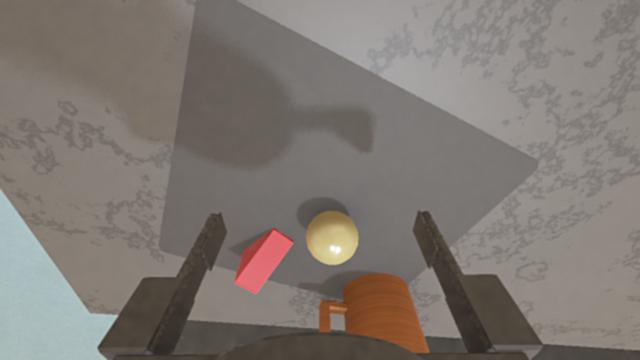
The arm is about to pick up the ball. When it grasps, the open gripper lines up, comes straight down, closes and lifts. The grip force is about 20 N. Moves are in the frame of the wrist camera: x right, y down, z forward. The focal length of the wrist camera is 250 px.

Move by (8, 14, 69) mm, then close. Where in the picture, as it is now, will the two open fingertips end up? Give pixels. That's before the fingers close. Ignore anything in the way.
(265, 225) and (392, 224)

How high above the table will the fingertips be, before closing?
17 mm

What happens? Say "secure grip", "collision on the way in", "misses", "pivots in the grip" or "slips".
secure grip
